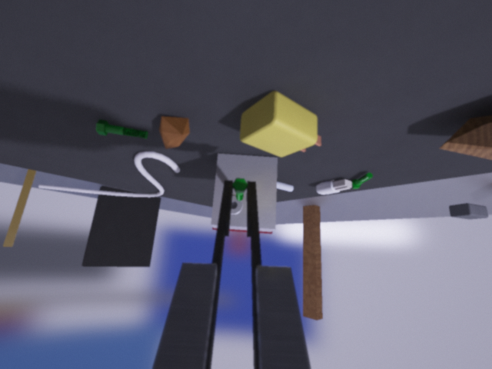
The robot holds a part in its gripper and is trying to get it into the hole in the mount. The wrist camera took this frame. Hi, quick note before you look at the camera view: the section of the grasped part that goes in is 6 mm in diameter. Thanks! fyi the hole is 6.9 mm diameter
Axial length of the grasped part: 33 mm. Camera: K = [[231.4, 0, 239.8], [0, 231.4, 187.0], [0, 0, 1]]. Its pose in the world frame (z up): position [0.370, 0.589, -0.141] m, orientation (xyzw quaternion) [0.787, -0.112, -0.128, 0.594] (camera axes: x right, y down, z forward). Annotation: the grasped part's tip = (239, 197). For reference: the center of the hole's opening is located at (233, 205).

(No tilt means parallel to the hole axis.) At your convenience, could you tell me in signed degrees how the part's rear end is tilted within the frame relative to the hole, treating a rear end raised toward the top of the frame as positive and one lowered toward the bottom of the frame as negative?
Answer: +3.0°
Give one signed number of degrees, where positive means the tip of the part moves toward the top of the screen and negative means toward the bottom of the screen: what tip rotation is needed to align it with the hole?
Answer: 3.0
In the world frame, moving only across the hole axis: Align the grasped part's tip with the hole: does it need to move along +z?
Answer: Yes
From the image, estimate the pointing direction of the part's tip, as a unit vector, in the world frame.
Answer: [-0.33, -0.94, 0.05]
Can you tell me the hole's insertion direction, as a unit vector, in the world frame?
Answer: [-0.34, -0.94, 0.00]
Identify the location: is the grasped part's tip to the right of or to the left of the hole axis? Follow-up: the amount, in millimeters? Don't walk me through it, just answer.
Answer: Right, 5.3 mm
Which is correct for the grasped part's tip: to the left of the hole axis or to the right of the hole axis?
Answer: Right
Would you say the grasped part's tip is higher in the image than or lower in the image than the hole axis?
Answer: Higher
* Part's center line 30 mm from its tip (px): (239, 185)
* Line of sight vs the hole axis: 10.9°
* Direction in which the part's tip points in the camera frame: [0.00, 0.31, 0.95]
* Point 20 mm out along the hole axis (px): (232, 199)
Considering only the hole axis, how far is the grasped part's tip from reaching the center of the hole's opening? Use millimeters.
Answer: Unclear when looking along the axis: roughly 0 to 11 mm. A side view would settle it.
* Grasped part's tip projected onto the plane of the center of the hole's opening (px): (239, 199)
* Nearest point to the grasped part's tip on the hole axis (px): (233, 203)
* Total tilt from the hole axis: 3.0°
